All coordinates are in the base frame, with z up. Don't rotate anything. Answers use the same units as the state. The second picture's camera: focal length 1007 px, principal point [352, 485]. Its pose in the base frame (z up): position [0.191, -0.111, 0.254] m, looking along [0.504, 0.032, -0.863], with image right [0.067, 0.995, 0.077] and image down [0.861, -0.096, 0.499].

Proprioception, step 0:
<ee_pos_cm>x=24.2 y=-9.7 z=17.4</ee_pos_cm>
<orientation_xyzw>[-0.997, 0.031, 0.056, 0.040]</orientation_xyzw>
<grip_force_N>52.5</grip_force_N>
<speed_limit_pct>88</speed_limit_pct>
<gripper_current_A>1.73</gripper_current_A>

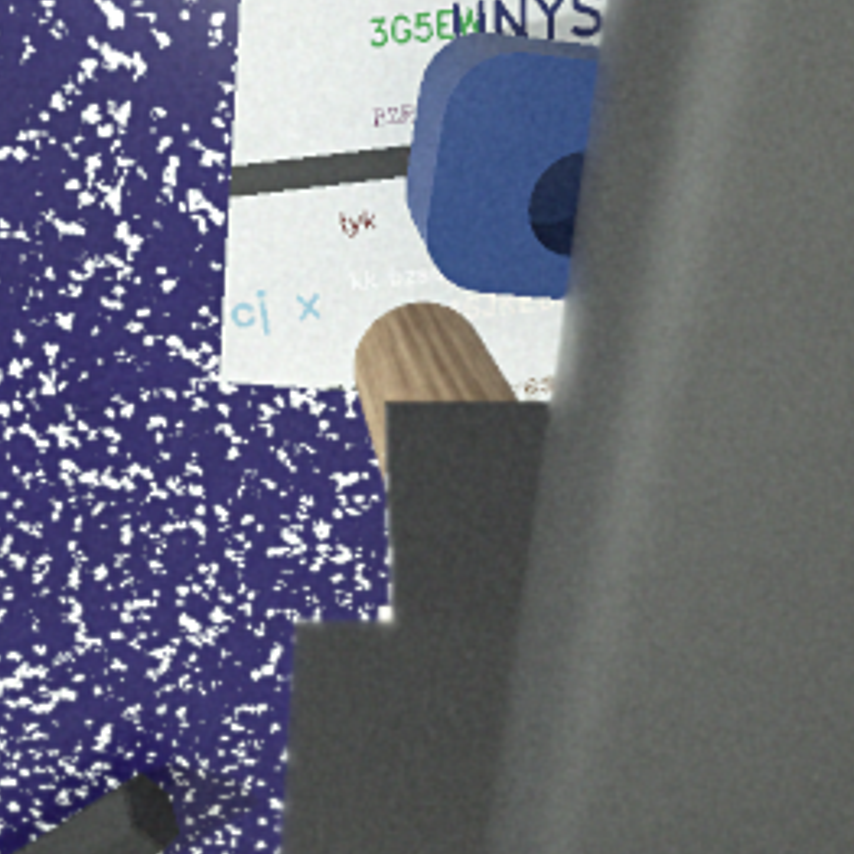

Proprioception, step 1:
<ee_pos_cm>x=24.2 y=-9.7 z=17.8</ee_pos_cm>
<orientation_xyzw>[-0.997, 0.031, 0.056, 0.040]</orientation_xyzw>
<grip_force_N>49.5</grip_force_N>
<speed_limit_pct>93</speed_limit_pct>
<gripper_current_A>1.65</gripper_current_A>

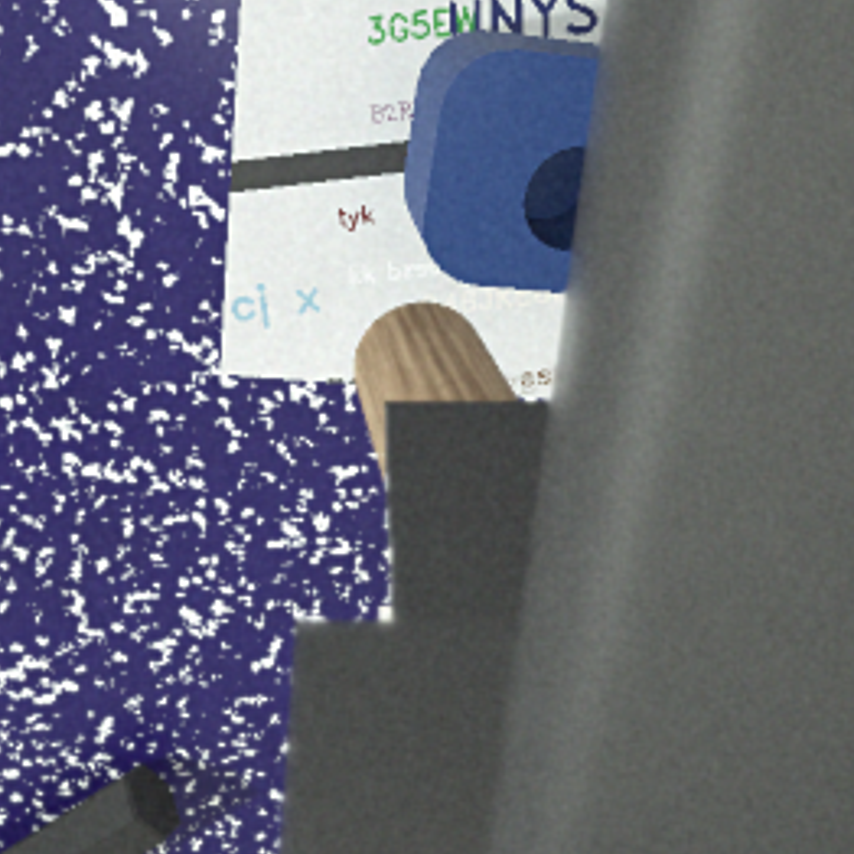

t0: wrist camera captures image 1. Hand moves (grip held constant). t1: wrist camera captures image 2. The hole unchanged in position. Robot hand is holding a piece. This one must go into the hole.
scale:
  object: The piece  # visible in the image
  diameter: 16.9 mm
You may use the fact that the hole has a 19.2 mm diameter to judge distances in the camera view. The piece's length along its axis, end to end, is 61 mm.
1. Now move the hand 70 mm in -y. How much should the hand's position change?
x=0.0 y=-7.0 z=0.0
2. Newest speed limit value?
93%
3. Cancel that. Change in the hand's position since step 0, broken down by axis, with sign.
x=0.0 y=0.0 z=0.4
